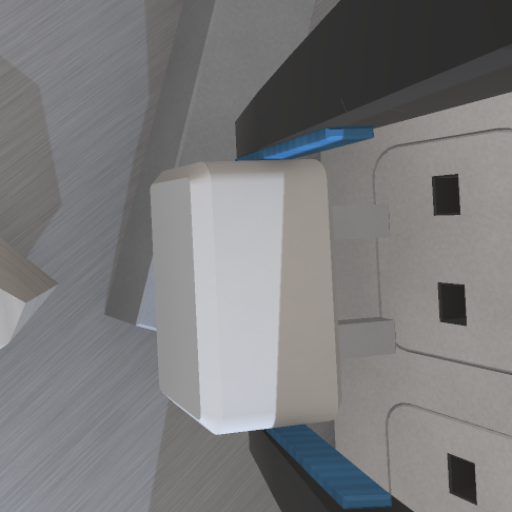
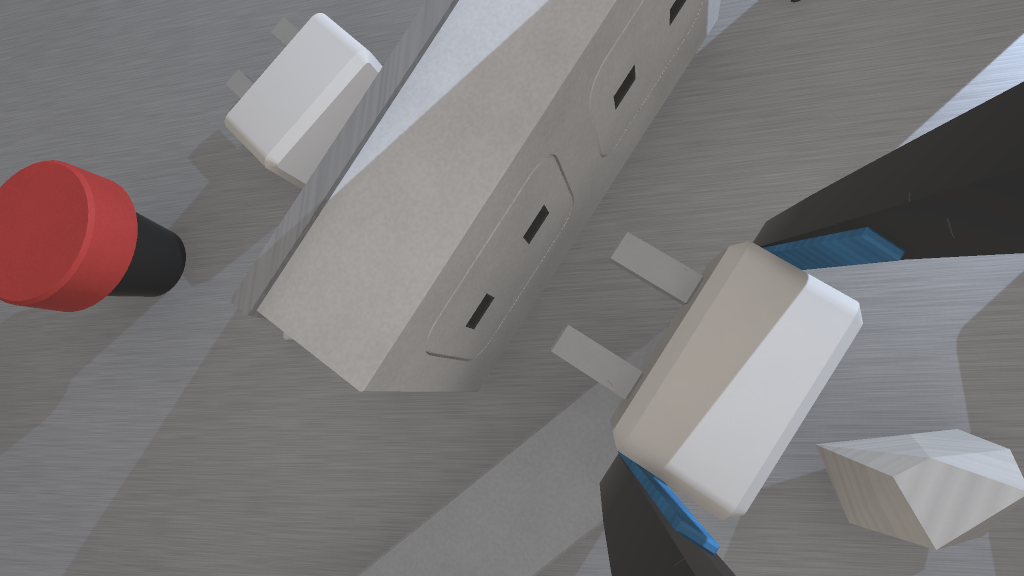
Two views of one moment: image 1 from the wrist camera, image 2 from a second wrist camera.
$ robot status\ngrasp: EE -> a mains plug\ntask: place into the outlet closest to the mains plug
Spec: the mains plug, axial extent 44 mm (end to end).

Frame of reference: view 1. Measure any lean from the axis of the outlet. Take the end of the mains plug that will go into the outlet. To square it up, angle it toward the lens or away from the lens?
Away from the lens
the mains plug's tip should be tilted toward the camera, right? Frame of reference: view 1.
no
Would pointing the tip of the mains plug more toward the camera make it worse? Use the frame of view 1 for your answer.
Yes
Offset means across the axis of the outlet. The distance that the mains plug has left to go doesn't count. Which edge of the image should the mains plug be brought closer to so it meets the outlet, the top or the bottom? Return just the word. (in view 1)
top
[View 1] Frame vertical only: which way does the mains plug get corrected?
Toward the top
